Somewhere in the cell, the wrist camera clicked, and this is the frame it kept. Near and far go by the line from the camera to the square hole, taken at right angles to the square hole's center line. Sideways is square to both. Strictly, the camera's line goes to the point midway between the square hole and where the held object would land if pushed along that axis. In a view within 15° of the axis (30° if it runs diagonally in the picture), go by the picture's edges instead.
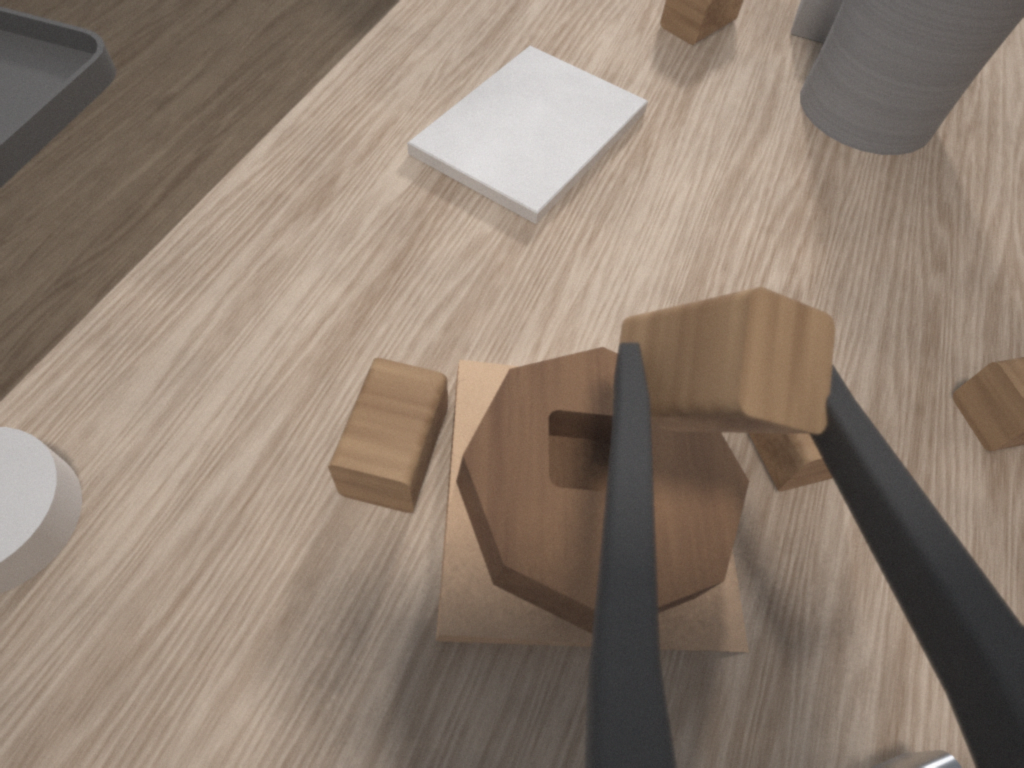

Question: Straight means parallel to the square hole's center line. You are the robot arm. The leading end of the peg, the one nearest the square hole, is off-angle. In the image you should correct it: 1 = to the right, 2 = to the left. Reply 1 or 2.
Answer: 1
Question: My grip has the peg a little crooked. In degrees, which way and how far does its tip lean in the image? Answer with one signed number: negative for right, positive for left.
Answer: 31°
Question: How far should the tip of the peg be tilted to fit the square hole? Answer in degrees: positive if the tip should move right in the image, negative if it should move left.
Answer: +31°
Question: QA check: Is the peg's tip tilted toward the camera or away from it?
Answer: The tip is tilted 11° away from the camera.
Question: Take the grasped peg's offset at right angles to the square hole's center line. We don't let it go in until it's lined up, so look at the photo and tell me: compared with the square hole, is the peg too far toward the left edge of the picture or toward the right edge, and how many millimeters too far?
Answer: Toward the right edge, 3.6 mm
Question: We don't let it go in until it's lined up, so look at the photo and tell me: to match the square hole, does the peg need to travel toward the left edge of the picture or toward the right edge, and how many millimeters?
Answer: Toward the left edge, 3.6 mm
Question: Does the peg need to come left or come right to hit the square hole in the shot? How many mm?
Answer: Left, 3.6 mm
